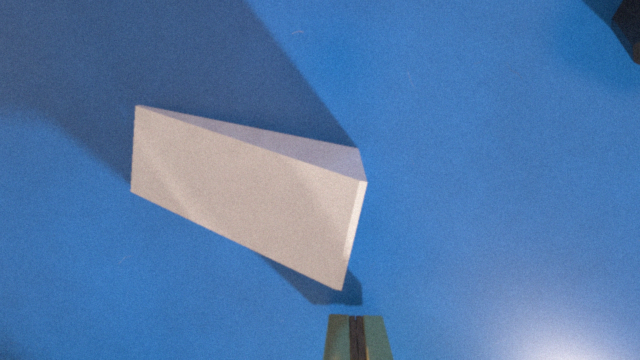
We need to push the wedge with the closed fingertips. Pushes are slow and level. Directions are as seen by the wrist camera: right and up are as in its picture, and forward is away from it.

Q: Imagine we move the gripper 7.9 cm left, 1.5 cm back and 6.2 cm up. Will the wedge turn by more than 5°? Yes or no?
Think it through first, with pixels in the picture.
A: The push goes from (355, 324) to (137, 166).
In the picture, it goes mostly left.
The center of mass is at (267, 187). Projected to the push's height, it's at (271, 180).
The push's line passes below the center of mass.
Pushing left, below the center of mass, turns it clockwise.
Answer: Yes

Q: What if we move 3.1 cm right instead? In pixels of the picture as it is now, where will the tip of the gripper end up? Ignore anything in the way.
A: (433, 325)

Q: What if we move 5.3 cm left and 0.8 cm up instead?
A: (220, 305)

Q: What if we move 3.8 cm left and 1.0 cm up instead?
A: (259, 299)

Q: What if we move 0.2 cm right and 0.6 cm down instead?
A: (359, 340)
